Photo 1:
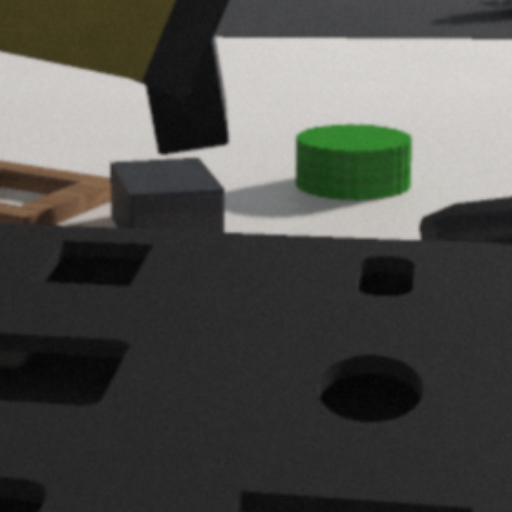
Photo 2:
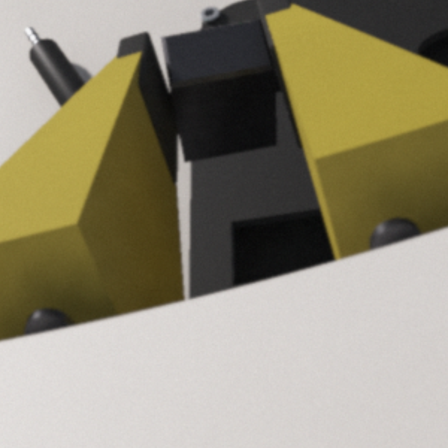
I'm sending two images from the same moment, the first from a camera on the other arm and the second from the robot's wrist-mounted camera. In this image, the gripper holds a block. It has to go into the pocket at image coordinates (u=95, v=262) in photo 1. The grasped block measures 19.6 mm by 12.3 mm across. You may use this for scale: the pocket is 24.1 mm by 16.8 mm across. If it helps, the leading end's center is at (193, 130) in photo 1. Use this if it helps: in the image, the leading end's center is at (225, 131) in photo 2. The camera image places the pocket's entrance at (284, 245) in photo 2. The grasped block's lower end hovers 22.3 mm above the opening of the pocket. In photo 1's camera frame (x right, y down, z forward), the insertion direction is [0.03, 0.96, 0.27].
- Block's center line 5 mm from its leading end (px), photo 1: (189, 104)
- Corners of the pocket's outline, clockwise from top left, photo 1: (63, 240), (153, 244), (129, 286), (32, 281)
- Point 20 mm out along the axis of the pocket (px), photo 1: (92, 151)
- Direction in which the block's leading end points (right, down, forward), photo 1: [0.20, 0.90, 0.39]
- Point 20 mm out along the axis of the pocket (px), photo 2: (267, 195)
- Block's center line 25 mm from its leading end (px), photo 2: (218, 62)
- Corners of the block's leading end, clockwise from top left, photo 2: (180, 118), (262, 103), (272, 145), (187, 160)
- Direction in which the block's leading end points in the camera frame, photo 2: [0.09, 0.60, 0.80]
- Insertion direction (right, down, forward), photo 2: [0.26, 0.68, 0.69]
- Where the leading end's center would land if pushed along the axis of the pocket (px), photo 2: (247, 190)
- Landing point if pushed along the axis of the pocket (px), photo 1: (194, 253)
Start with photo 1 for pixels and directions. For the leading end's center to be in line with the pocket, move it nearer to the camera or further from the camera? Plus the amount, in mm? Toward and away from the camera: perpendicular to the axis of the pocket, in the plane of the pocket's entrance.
Nearer, 5 mm
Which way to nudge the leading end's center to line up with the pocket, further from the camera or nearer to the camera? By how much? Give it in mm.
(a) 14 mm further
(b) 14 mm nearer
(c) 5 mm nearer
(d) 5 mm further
c
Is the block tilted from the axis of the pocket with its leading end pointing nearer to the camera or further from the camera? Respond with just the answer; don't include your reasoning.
Further
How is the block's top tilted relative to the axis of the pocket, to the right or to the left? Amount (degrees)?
Left, 9.4 degrees
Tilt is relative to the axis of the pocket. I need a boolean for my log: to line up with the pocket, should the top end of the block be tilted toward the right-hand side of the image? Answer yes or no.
yes
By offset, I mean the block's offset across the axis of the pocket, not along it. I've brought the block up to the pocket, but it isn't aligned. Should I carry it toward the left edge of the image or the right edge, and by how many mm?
The left edge, 18 mm
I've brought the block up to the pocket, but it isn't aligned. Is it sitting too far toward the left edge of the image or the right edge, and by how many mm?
The right edge, 18 mm
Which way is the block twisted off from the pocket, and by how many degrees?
Counterclockwise, 8.2°
